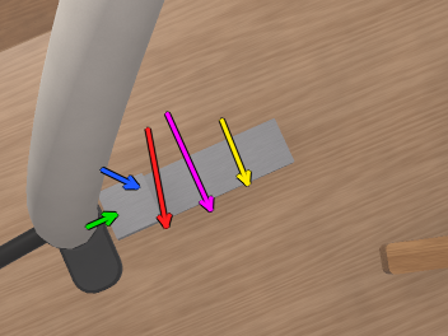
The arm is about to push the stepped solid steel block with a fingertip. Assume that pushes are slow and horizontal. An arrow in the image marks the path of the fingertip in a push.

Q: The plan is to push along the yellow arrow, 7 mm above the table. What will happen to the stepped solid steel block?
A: It slides, and turns clockwise by about 30° (seen from above).
